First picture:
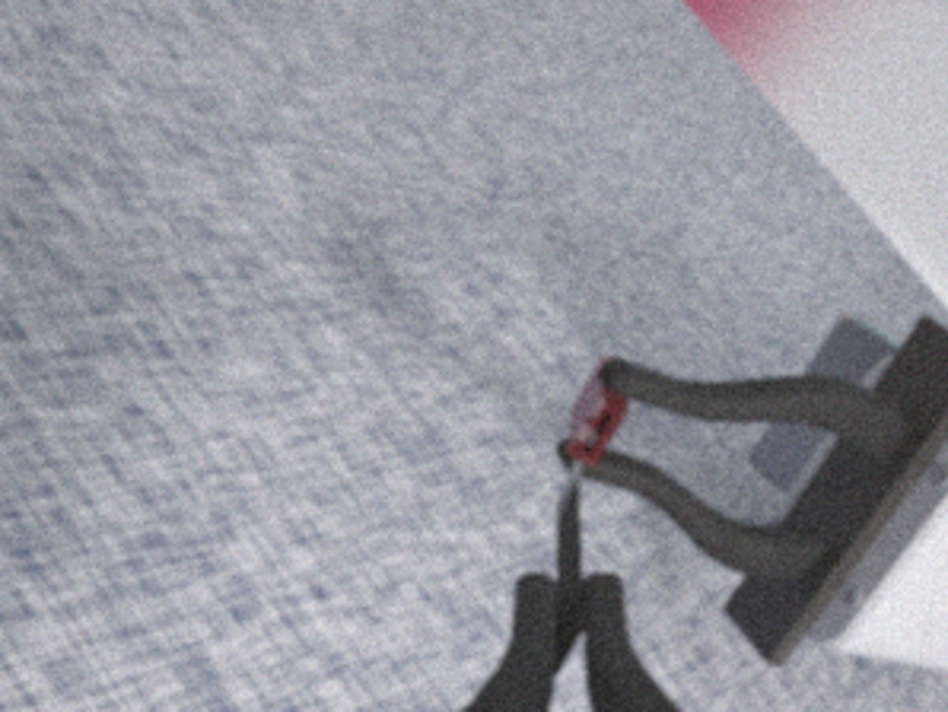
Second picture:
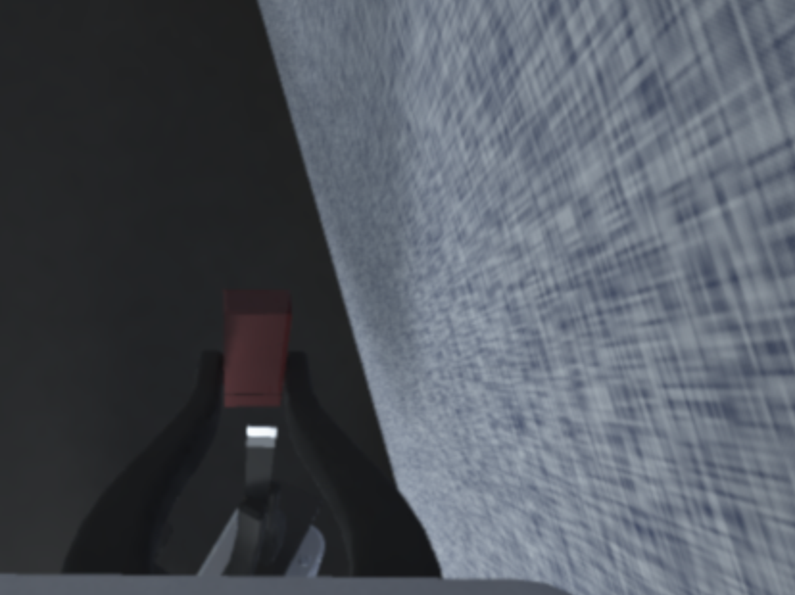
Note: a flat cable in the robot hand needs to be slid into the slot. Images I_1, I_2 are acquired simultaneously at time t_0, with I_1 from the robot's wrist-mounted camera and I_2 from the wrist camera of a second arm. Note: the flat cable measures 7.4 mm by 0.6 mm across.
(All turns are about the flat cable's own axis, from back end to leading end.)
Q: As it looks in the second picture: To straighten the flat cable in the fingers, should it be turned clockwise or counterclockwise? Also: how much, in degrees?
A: 27° clockwise
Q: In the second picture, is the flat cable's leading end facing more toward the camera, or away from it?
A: toward
